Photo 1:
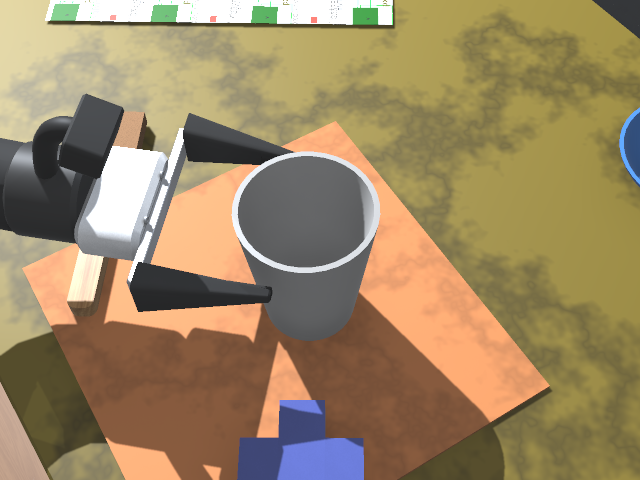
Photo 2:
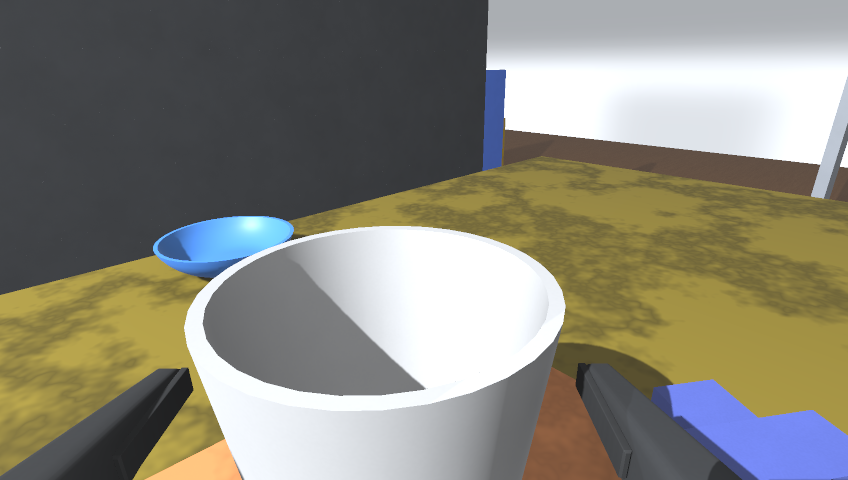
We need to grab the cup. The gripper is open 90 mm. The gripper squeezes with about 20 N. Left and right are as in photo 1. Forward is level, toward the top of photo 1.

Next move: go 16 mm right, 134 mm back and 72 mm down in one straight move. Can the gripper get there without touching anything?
No
